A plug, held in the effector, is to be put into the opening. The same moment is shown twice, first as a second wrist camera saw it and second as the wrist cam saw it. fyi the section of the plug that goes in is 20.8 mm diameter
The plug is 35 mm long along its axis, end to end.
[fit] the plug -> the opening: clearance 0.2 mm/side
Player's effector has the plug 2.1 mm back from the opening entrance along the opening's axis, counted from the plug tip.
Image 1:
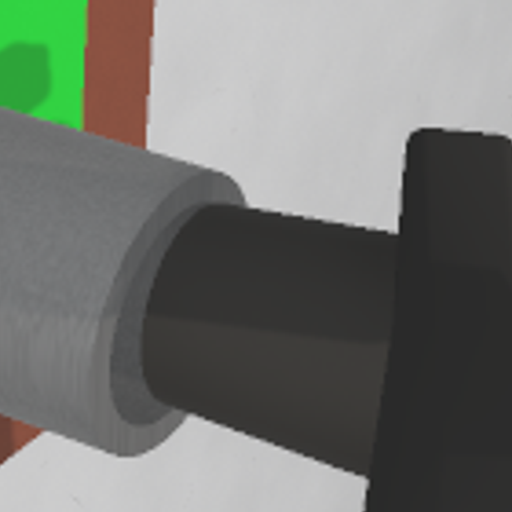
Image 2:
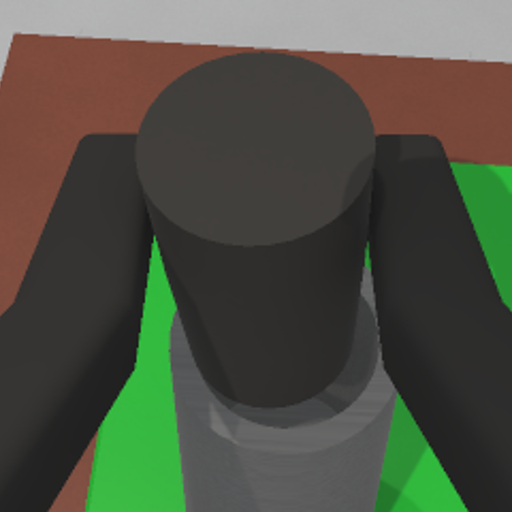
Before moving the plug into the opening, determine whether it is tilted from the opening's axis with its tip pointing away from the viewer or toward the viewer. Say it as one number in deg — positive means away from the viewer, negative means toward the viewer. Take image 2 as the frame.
0
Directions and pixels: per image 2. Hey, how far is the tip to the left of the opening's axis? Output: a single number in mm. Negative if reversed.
2
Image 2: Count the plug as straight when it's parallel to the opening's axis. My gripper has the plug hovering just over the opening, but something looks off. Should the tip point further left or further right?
Further left.
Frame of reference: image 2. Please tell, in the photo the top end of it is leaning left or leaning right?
left
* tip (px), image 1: [198, 303]
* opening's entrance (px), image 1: [177, 313]
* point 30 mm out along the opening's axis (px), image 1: [483, 414]
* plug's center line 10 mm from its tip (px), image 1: [298, 330]
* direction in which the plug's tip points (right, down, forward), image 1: [-0.94, -0.20, 0.28]
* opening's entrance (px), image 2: [287, 339]
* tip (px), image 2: [272, 329]
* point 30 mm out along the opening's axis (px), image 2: [294, 190]
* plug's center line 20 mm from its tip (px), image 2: [263, 233]
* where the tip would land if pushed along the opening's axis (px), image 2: [271, 338]
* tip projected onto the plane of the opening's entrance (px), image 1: [178, 296]
